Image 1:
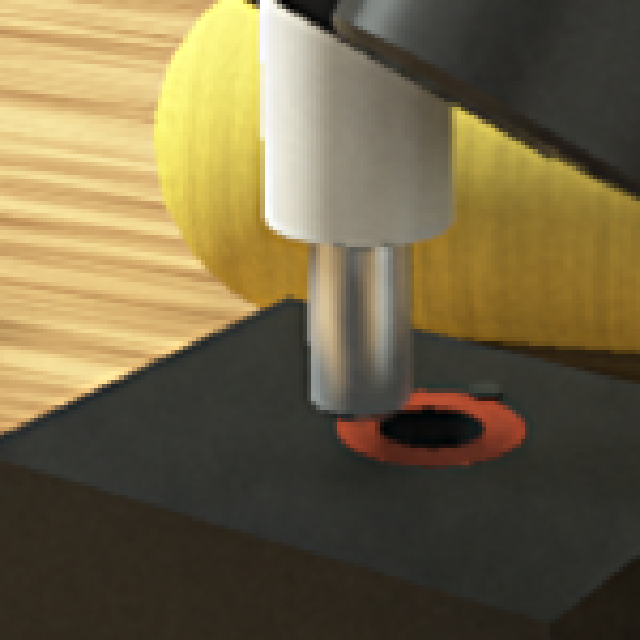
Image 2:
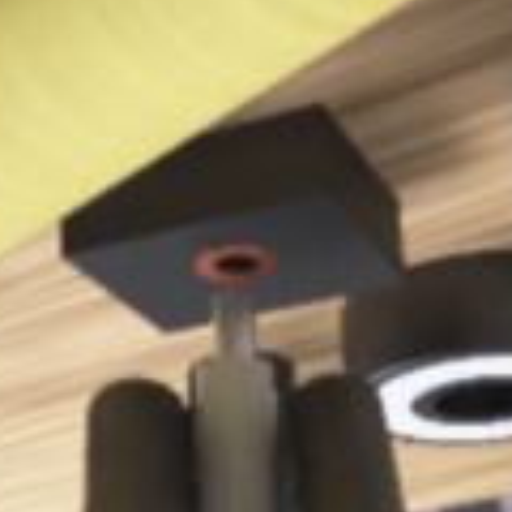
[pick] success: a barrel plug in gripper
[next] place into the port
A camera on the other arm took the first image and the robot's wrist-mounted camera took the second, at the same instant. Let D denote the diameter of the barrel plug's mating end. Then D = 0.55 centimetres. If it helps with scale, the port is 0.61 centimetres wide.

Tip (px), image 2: [233, 291]
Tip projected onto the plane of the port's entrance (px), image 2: [233, 278]
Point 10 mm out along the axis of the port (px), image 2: [239, 336]
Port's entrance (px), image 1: [431, 428]
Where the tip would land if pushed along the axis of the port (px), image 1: [361, 441]
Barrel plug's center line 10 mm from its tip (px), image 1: [360, 236]

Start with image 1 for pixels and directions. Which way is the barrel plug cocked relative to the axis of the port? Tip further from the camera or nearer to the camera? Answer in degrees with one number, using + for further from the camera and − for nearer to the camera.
-1
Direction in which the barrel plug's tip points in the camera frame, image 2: [0.00, -0.94, 0.34]
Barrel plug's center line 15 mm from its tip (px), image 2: [235, 399]

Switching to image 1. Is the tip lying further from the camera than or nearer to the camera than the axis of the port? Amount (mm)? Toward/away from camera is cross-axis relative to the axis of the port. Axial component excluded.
Nearer, 2 mm

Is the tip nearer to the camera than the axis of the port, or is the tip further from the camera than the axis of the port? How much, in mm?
Nearer, 2 mm
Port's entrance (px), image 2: [236, 264]
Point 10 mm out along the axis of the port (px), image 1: [433, 259]
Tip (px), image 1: [361, 410]
